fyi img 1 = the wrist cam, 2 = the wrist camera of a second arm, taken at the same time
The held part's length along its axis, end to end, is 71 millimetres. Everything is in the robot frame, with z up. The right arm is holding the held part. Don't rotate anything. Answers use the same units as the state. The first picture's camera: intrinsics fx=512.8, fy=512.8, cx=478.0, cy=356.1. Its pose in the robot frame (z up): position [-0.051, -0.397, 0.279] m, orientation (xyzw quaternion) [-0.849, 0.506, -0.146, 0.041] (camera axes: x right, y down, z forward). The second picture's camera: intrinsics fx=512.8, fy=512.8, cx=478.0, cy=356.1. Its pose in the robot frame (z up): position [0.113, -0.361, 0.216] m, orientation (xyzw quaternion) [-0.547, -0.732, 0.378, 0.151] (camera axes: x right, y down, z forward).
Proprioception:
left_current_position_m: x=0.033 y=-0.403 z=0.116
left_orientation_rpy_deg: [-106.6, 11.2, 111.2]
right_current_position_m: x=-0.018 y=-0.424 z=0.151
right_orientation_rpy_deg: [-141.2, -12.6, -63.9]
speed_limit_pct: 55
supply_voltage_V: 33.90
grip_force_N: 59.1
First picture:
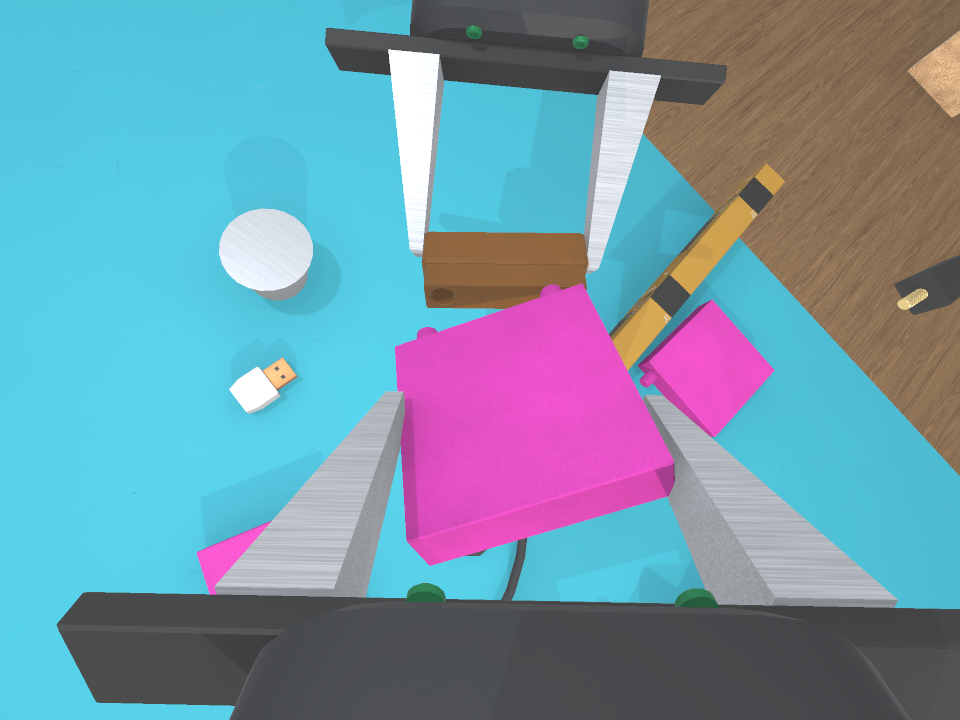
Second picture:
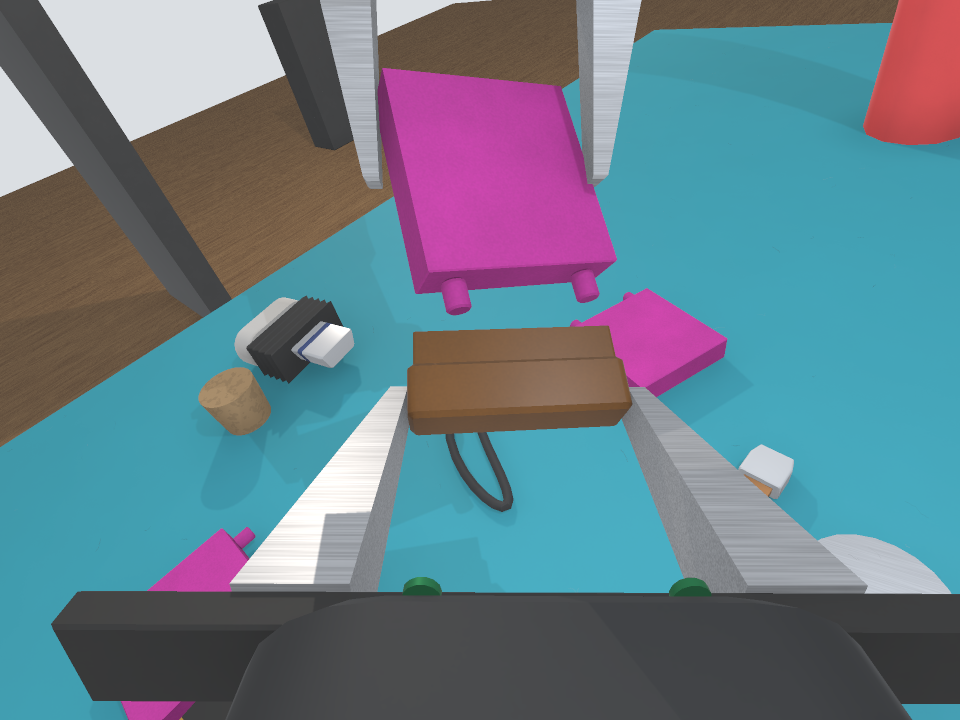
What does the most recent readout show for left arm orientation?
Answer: [-106.6, 11.2, 111.2]
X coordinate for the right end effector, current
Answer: -0.018
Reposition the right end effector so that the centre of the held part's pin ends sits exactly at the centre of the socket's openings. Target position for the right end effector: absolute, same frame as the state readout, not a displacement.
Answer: x=-0.009 y=-0.427 z=0.146
